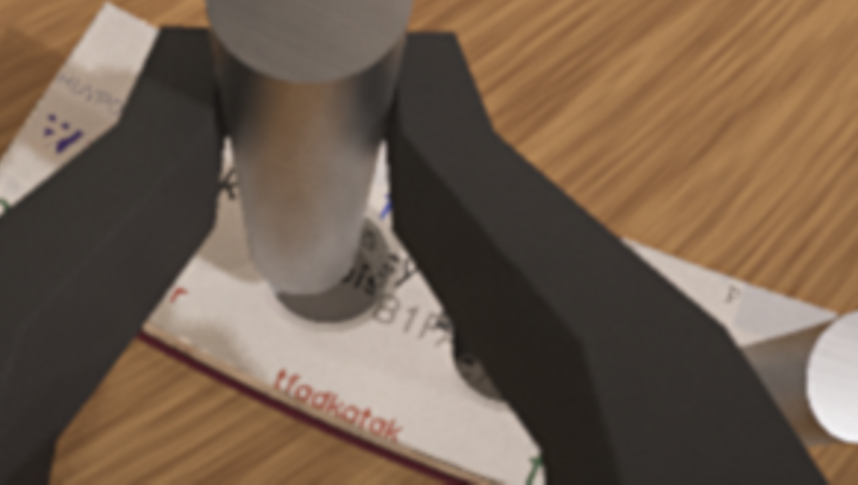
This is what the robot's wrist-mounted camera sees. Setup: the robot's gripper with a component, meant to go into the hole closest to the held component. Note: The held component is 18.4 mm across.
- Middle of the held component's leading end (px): (303, 243)
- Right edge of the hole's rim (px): (392, 261)
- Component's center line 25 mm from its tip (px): (304, 201)
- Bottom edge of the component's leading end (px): (302, 294)
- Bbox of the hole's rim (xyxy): [264, 202, 392, 322]
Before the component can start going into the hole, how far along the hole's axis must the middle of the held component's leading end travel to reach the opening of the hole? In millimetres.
Can't tell exactly from nearly end-on: roughly 0 to 18 mm. A side view would help.
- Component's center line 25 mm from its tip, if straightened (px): (308, 212)
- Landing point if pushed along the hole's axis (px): (300, 256)
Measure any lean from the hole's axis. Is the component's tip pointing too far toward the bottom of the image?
Yes
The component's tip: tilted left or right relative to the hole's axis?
Right
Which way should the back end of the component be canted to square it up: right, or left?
It should be canted right.
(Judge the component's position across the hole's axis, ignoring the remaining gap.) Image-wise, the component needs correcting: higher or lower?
Lower
